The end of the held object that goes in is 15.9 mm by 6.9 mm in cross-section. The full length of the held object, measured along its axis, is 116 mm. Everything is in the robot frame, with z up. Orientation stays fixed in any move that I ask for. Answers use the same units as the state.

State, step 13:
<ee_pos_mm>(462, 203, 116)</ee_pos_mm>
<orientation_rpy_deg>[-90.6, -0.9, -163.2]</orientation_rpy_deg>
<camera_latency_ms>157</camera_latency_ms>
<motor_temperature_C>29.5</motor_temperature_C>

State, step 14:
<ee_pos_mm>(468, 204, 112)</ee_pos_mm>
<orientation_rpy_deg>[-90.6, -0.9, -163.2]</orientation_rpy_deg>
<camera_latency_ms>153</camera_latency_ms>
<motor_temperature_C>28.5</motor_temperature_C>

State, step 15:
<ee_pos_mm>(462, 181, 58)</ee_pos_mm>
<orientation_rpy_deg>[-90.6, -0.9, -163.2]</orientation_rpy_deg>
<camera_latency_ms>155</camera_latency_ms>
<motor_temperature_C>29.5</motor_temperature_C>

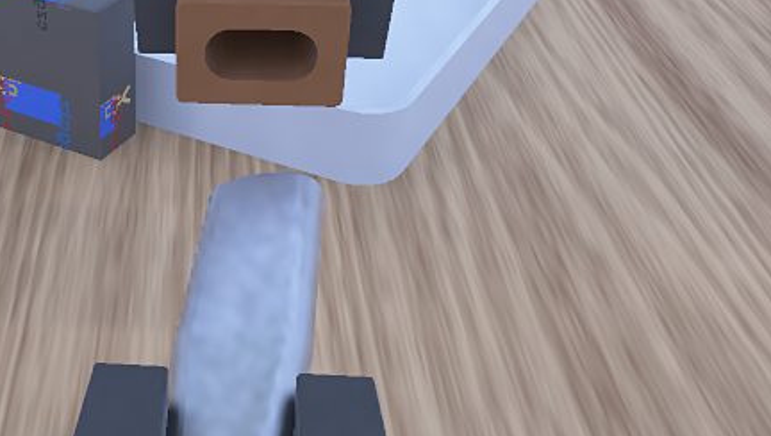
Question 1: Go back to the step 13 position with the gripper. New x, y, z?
(462, 203, 116)
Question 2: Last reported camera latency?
155 ms
